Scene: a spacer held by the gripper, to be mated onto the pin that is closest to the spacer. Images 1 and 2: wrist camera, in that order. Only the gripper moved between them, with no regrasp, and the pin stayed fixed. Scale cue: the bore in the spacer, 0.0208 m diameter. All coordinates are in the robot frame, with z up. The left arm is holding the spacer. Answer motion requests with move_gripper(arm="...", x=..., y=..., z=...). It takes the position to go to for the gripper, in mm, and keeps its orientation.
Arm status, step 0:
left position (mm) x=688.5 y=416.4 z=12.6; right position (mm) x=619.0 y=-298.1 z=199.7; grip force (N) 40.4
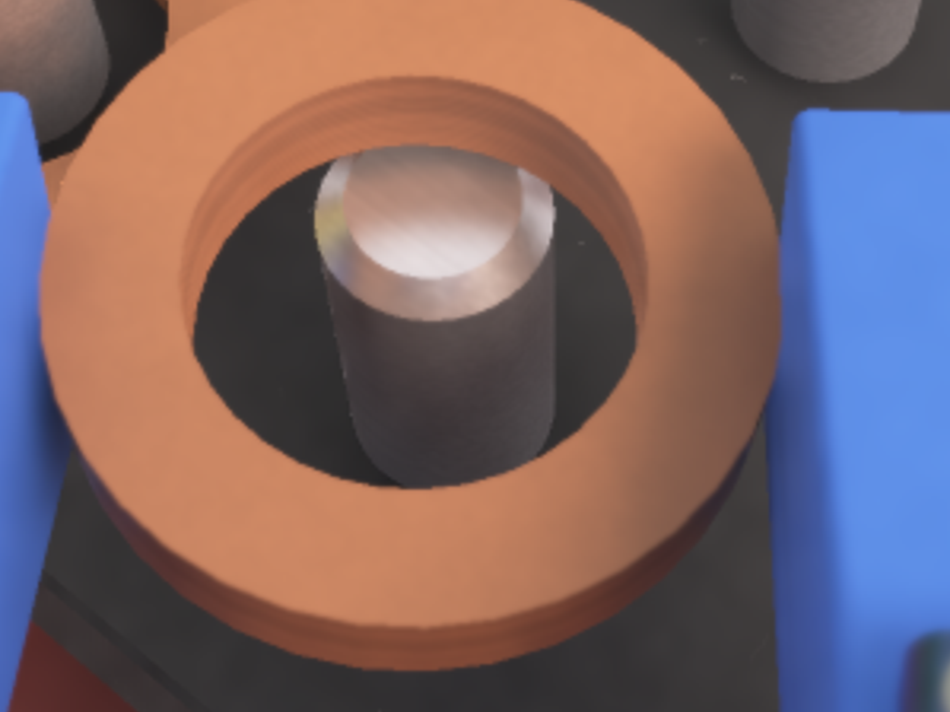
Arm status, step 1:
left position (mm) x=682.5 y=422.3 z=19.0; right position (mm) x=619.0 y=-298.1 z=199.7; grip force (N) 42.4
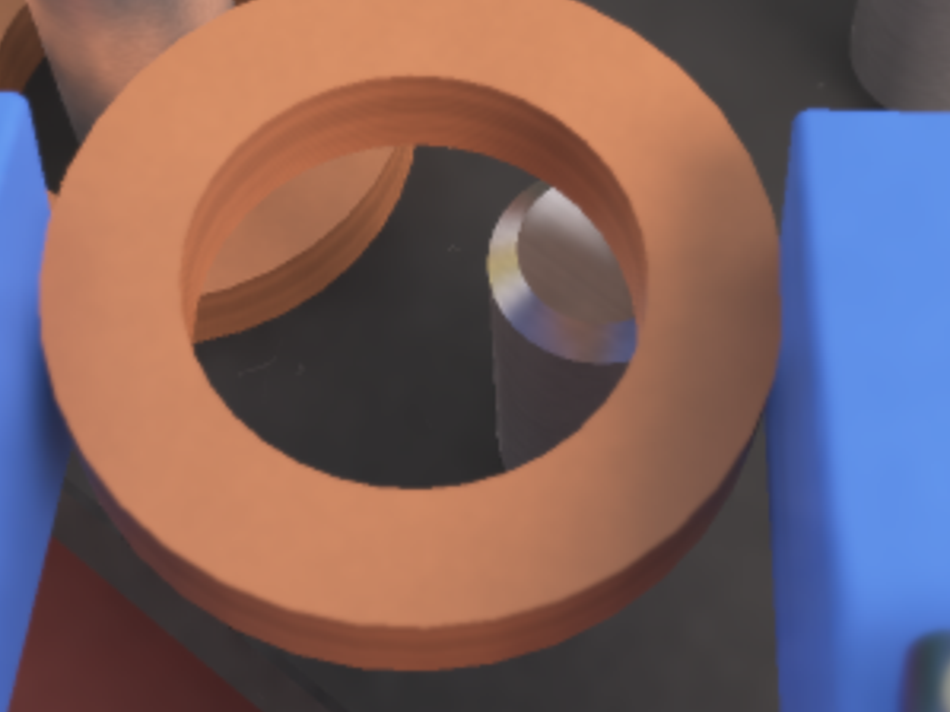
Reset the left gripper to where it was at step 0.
move_gripper(arm="left", x=688.5, y=416.4, z=12.6)
